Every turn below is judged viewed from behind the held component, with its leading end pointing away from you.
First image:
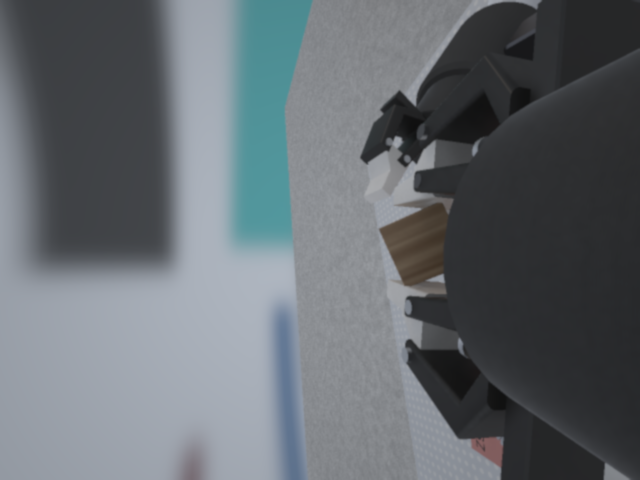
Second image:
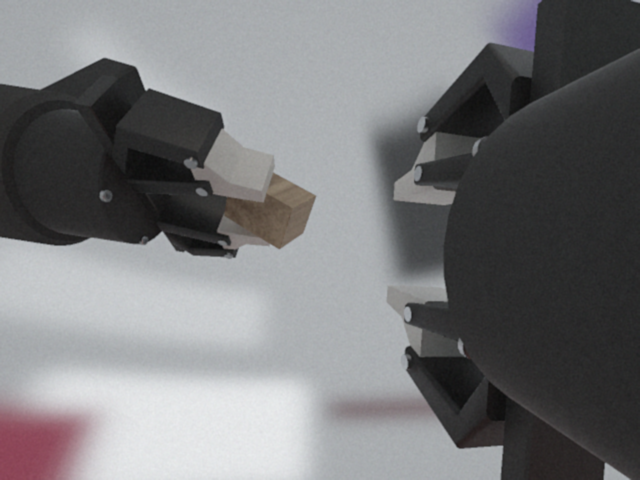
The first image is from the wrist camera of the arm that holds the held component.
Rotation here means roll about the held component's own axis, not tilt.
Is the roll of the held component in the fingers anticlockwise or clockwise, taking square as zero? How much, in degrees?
anticlockwise, 28°

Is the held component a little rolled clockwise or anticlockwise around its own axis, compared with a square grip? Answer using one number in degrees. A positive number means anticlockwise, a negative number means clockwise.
28
